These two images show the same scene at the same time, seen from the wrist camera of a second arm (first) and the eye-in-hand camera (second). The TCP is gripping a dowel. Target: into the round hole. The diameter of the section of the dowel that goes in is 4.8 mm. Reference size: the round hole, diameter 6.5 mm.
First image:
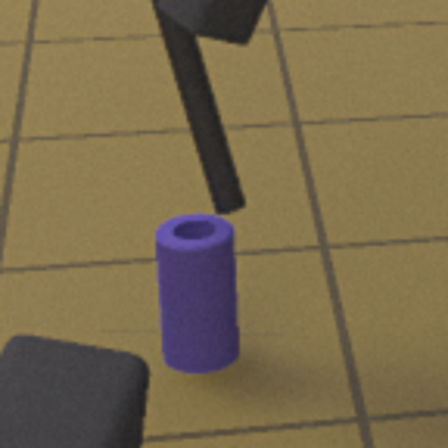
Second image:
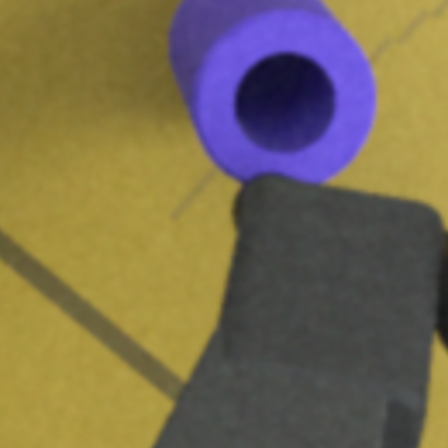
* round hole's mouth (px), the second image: (285, 102)
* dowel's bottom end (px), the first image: (230, 207)
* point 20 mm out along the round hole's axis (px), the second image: (328, 176)
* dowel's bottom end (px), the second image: (268, 210)
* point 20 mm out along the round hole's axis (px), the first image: (187, 105)
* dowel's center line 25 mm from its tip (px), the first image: (184, 53)
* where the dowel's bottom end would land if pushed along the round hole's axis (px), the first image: (231, 217)

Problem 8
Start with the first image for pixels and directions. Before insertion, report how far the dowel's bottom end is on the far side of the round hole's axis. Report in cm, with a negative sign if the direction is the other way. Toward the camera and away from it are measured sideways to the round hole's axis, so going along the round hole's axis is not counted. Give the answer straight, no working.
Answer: 0.35

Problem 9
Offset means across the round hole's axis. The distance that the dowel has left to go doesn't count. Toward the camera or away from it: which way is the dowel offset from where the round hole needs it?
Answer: Away
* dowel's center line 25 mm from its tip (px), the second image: (420, 268)
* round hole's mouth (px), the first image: (194, 229)
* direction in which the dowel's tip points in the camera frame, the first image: [0.21, 0.91, 0.35]
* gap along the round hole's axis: 0.16 cm

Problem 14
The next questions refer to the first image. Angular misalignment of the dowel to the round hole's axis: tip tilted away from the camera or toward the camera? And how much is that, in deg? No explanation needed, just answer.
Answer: toward, 5°

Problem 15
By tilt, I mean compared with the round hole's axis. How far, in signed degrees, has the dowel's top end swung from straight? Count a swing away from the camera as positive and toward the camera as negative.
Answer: +5°
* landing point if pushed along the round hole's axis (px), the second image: (265, 204)

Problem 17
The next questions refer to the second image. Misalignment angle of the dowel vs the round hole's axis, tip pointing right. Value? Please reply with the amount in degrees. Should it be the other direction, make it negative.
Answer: -12
